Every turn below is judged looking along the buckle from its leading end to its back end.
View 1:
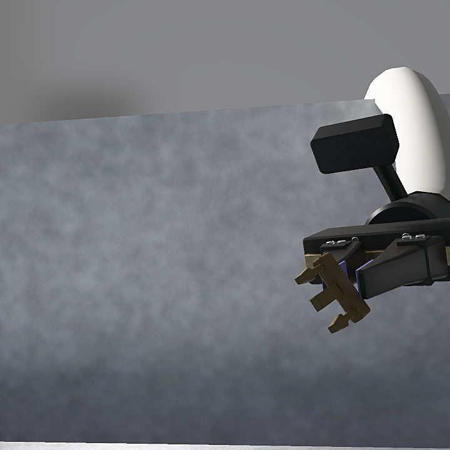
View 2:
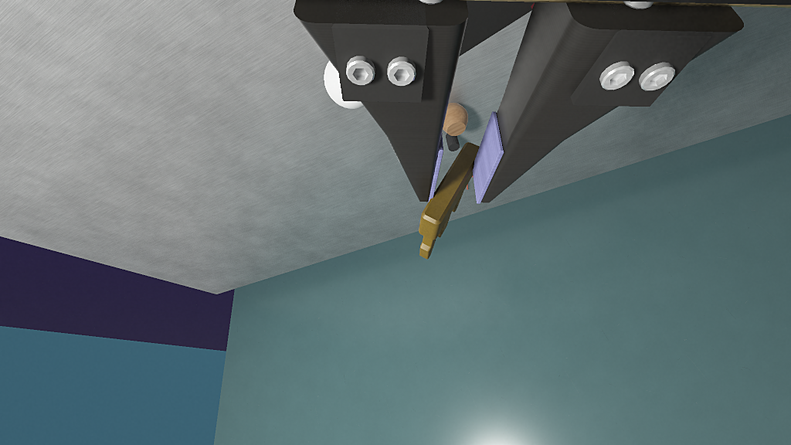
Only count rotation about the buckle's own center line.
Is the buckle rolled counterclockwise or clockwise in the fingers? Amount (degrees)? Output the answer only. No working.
counterclockwise, 29.7°
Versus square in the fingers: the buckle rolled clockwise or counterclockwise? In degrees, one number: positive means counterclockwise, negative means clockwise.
29.7
